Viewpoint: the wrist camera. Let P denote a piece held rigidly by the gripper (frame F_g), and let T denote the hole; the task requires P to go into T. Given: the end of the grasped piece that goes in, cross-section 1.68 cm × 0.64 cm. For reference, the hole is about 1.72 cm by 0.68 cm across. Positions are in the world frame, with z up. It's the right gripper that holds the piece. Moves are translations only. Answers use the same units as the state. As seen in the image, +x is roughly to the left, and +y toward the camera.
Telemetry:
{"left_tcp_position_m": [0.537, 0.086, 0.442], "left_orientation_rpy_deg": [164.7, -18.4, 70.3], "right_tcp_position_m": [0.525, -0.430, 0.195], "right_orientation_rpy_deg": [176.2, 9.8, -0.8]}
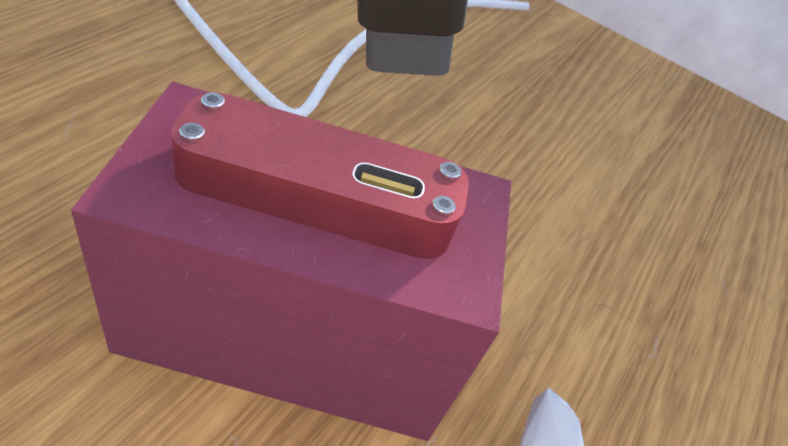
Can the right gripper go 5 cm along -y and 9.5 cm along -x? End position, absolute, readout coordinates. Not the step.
[0.430, -0.480, 0.195]

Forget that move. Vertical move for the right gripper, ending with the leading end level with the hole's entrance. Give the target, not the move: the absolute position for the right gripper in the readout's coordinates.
[0.525, -0.430, 0.160]
